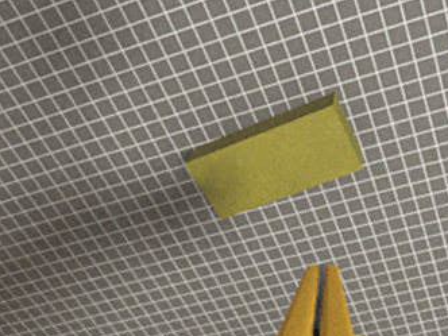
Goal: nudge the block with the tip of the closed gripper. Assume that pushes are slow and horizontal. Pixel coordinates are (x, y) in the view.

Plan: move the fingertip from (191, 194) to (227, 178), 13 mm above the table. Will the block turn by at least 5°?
No
